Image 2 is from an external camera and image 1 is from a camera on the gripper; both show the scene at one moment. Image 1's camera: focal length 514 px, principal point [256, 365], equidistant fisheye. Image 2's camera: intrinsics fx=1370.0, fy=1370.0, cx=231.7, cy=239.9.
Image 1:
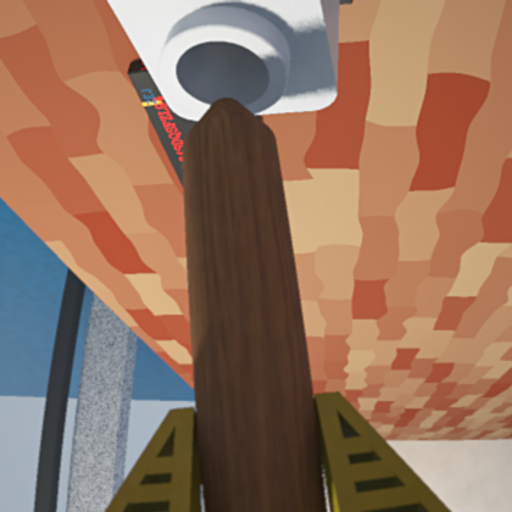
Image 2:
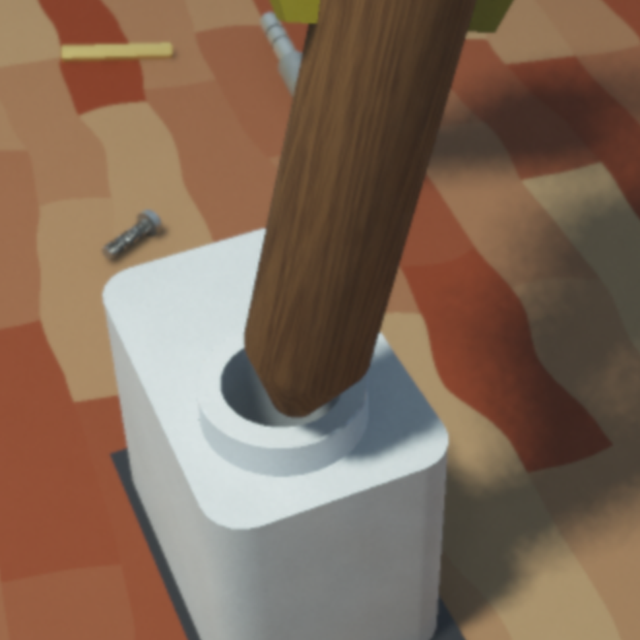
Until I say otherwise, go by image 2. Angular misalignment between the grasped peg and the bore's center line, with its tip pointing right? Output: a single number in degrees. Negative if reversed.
-12
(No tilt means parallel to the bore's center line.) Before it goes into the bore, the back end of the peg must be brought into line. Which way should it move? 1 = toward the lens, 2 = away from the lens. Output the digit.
1
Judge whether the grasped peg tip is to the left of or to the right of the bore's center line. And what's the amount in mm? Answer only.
1.8 mm right
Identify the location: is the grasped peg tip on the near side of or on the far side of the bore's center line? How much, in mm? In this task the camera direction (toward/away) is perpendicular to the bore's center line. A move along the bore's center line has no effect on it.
8.1 mm to the near side
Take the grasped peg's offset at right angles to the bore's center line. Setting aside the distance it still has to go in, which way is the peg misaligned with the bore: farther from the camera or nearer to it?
Nearer
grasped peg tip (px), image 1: [225, 108]
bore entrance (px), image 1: [222, 76]
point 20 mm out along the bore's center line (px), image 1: [208, 137]
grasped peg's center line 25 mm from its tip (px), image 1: [233, 187]
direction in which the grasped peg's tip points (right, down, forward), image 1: [-0.10, -0.95, 0.28]
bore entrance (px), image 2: [282, 380]
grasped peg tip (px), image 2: [293, 402]
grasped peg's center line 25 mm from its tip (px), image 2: [320, 292]
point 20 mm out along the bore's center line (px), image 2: [277, 298]
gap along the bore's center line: 3.0 mm
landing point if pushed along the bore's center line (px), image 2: [293, 414]
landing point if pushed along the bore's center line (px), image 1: [227, 100]
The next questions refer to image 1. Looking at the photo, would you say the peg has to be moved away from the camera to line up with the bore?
No
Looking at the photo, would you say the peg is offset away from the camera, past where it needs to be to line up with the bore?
Yes
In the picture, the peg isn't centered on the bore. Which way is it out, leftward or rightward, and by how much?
Rightward, 2.5 mm
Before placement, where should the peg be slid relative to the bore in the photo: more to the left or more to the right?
It should be slid more to the left.
